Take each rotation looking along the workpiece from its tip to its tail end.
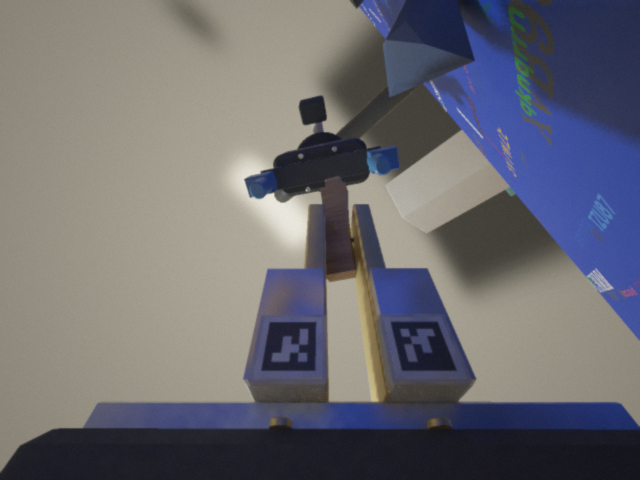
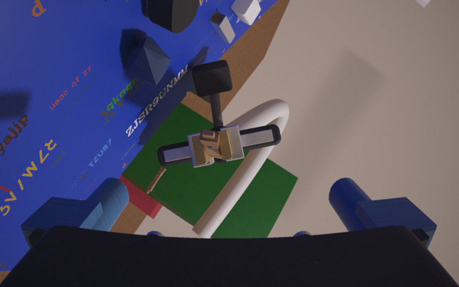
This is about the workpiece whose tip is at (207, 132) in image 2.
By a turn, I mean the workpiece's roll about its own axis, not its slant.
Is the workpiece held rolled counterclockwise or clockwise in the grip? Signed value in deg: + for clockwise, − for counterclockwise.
19
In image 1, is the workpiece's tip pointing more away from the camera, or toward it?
away
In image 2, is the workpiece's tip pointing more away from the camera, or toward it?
toward
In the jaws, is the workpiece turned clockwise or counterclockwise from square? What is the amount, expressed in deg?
clockwise, 19°
